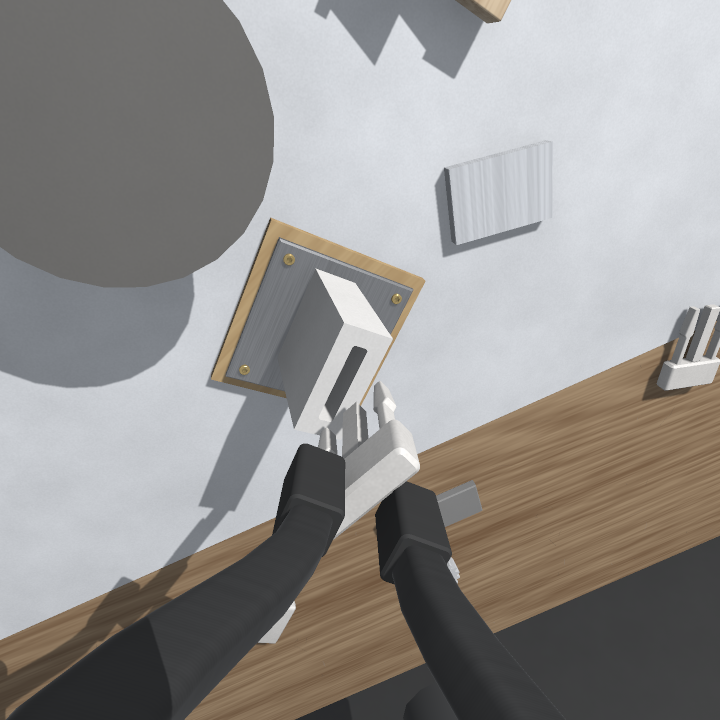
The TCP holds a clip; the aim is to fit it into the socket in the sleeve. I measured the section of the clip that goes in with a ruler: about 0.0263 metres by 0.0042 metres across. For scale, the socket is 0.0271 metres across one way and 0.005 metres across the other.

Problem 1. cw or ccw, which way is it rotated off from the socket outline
cw
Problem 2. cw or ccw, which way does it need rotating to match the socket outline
ccw
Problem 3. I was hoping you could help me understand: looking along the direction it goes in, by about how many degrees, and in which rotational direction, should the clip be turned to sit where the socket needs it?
23.0° counterclockwise
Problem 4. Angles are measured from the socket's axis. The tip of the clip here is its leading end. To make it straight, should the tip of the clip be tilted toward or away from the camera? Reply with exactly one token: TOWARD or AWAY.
TOWARD
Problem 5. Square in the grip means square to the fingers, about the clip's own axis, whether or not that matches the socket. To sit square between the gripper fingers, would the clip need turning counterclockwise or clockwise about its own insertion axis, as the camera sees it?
Counterclockwise
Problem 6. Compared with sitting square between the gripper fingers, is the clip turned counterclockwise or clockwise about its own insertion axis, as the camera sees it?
Clockwise
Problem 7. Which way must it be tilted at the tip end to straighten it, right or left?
left
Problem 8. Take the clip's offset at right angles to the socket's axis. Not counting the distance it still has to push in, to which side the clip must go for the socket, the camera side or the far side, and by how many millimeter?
To the camera side, 2.7 mm.
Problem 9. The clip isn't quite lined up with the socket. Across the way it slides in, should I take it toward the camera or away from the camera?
toward
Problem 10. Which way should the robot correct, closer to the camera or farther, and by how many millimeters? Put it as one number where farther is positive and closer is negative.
-2.7 mm
